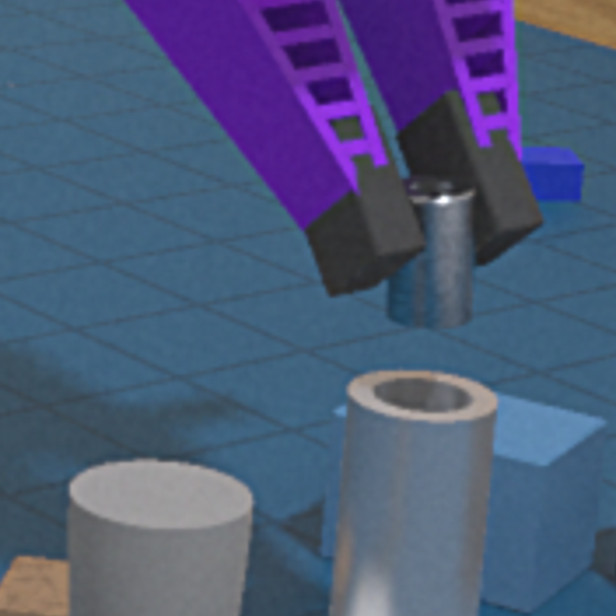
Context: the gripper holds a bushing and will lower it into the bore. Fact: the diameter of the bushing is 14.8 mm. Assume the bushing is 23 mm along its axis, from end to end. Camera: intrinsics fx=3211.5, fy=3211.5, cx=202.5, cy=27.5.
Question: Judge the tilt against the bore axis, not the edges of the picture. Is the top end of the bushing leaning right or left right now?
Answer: Left
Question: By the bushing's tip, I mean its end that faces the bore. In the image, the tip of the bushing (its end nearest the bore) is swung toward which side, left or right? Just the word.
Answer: right
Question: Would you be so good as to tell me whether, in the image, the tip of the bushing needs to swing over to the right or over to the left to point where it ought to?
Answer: It needs to swing 3.8° over to the left.
